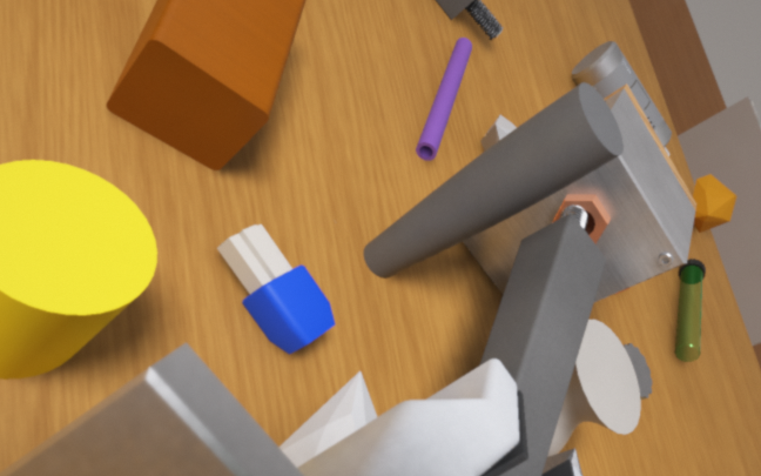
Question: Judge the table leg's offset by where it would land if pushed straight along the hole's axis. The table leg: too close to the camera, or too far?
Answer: Too close

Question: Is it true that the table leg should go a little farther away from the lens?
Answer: Yes

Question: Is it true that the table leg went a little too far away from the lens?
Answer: No

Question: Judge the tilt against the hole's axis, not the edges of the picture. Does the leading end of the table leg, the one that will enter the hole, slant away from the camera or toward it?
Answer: toward

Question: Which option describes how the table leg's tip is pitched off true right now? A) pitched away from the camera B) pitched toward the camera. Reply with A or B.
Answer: B

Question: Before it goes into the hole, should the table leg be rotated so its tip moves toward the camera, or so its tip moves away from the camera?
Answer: It should be rotated so its tip moves away from the camera.

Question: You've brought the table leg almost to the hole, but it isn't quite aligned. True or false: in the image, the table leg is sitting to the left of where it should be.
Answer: True

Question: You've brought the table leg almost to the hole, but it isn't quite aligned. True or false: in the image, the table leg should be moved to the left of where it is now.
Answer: False

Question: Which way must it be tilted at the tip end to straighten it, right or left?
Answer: right

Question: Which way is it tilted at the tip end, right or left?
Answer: left

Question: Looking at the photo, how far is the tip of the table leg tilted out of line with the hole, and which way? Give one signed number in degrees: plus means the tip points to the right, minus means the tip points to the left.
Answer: -5°
